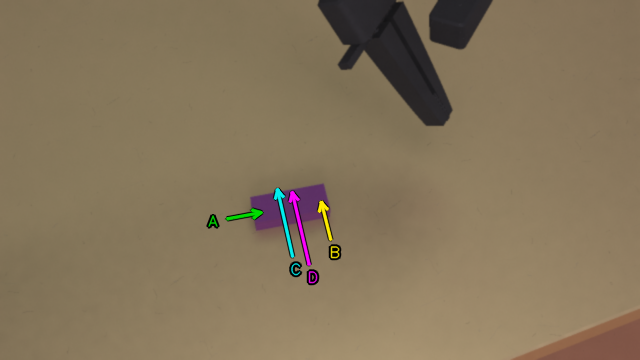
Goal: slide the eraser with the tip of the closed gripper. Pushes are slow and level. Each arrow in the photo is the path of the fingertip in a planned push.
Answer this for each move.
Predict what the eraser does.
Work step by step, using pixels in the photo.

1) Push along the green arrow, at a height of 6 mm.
Center of mass: (290, 207)
Path: (227, 218) to (261, 212)
The line of the push goes through the center of mass.
That leaves almost no lever to turn it.
Answer: It slides along with almost no turn.
